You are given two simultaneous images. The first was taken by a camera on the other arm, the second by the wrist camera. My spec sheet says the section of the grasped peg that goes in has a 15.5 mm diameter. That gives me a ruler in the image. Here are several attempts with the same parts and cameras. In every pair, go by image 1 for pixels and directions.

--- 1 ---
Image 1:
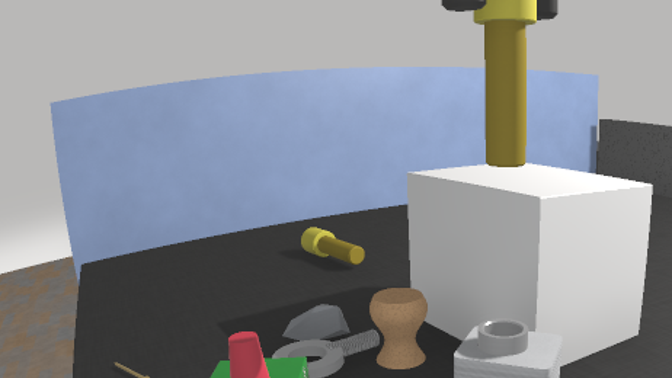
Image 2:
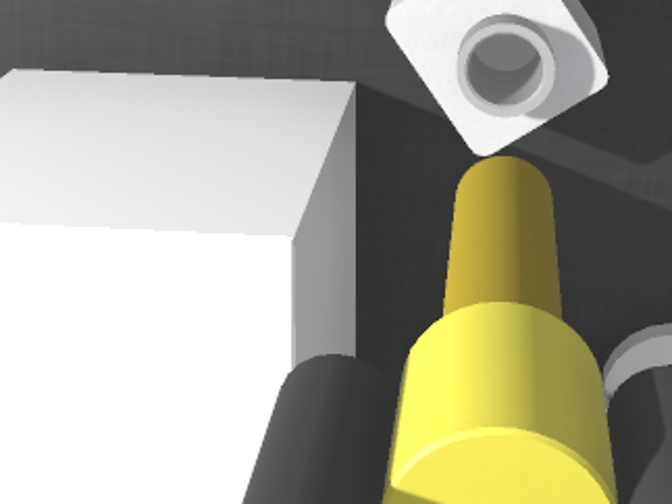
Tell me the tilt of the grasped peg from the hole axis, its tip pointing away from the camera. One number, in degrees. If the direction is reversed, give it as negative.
0
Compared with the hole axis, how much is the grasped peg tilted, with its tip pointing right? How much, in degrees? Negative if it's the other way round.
0
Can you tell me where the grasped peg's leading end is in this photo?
[505, 165]
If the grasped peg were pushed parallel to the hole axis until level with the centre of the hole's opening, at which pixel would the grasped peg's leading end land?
[503, 328]
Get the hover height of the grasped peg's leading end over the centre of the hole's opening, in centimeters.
6.76

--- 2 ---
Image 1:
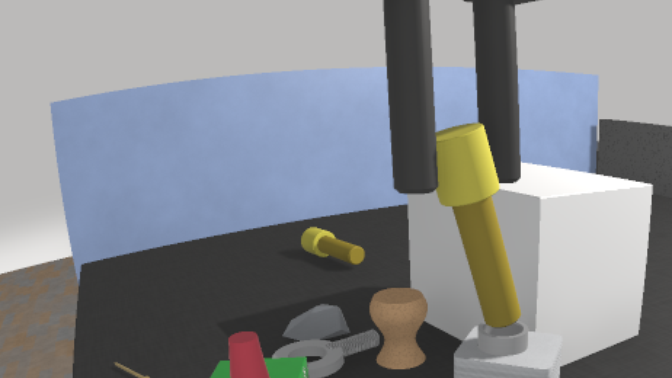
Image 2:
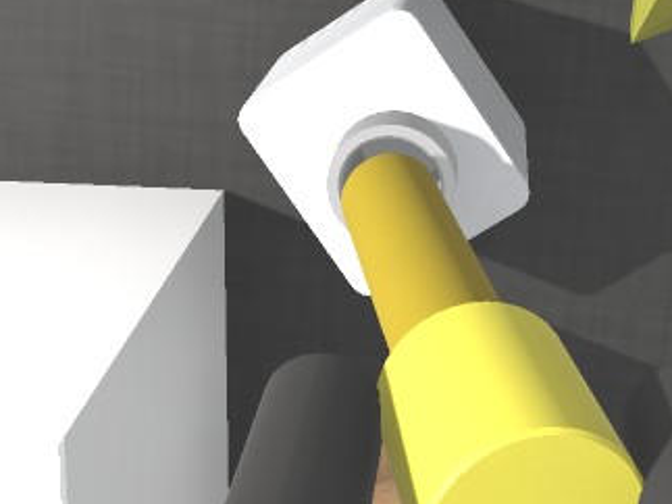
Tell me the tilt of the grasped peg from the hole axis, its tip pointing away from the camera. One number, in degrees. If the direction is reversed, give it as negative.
8
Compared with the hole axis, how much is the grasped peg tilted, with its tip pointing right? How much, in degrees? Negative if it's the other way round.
14
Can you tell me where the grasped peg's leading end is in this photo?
[503, 319]
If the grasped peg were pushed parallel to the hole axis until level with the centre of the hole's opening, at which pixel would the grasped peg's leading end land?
[503, 327]
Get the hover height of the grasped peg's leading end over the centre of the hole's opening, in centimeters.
0.39

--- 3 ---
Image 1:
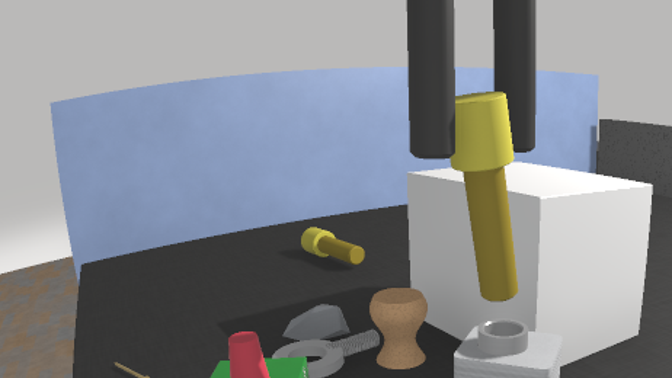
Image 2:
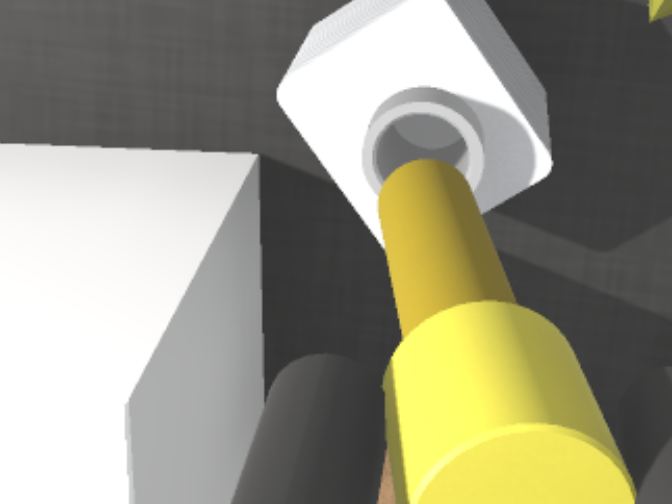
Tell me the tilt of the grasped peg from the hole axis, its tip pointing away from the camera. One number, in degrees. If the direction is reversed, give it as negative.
8
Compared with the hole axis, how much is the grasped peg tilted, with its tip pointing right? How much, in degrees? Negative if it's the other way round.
7
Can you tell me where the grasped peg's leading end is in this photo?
[499, 294]
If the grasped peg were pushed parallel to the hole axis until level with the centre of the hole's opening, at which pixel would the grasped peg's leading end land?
[498, 328]
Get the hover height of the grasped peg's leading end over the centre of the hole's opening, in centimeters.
1.51

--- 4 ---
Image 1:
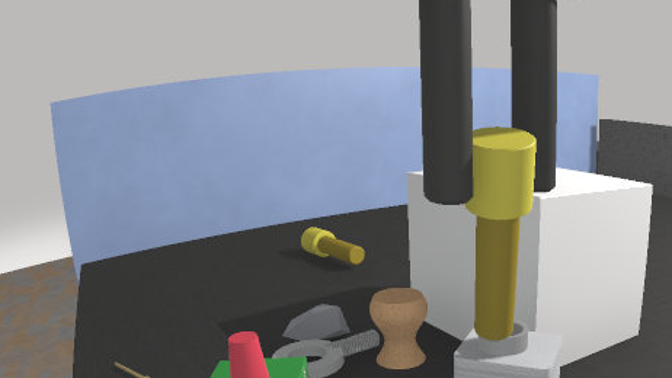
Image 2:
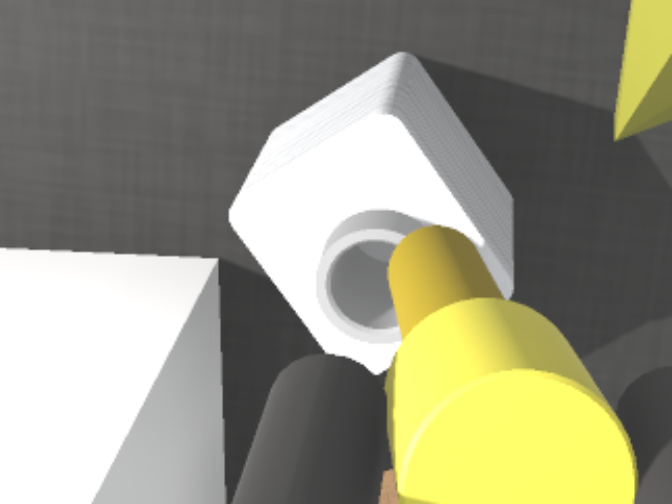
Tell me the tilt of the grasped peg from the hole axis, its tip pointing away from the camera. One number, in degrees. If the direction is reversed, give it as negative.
15
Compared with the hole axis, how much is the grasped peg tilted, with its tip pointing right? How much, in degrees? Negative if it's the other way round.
-1
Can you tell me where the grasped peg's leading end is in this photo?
[493, 330]
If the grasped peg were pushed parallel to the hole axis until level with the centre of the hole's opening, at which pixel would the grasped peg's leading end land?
[493, 337]
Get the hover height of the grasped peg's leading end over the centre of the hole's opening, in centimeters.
0.32

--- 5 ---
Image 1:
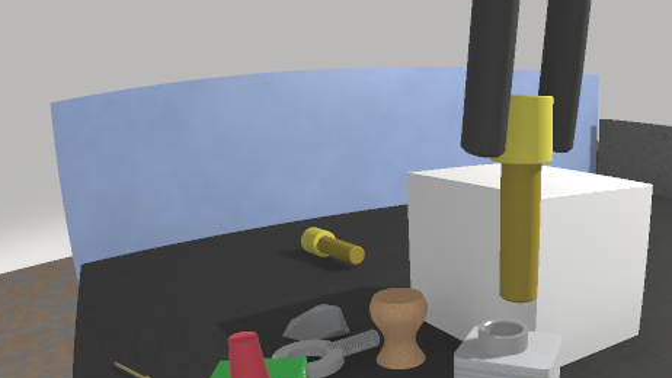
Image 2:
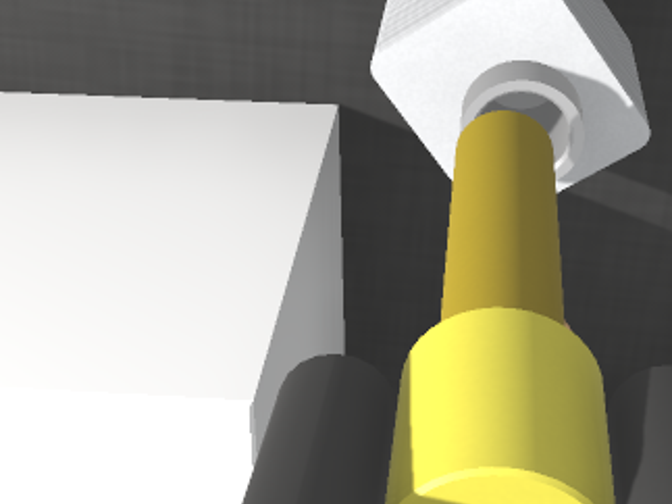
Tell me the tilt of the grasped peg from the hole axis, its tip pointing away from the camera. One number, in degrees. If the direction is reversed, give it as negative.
0
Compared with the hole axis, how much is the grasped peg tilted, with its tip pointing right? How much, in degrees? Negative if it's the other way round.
0
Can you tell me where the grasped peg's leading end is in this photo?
[518, 297]
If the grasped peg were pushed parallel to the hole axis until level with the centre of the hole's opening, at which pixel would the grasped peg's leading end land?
[517, 330]
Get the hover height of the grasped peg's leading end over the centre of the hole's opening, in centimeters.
1.45

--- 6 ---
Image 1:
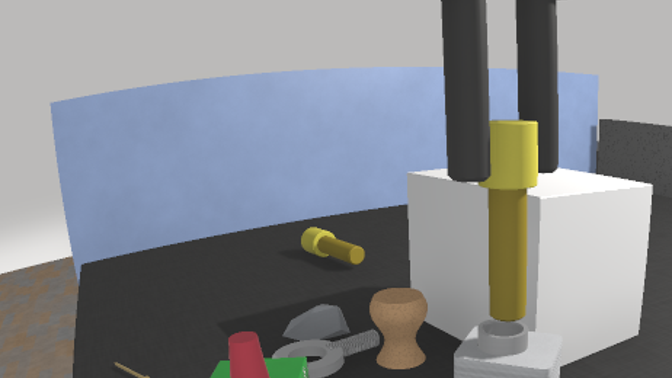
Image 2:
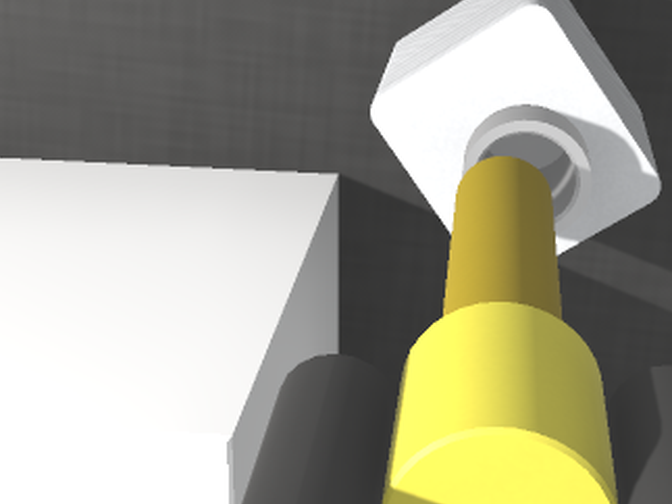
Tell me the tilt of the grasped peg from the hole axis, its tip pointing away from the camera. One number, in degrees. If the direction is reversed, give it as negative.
0
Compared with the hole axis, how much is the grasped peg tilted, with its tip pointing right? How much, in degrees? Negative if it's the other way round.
1
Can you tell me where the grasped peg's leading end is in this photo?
[507, 315]
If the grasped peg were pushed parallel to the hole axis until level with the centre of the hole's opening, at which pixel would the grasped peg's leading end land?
[507, 325]
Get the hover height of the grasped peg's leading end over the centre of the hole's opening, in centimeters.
0.42
